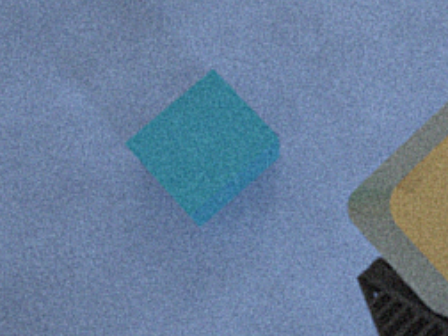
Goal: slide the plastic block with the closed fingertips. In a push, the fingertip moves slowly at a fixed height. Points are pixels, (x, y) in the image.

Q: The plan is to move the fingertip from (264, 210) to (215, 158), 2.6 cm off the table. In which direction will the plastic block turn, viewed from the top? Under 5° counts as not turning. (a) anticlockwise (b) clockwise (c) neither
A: c
